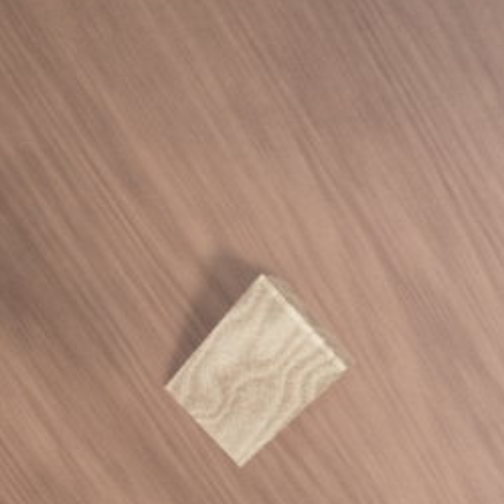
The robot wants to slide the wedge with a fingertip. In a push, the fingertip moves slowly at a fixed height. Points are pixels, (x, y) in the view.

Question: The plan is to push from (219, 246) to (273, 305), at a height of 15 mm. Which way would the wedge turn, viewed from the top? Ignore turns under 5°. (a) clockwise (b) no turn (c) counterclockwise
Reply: a
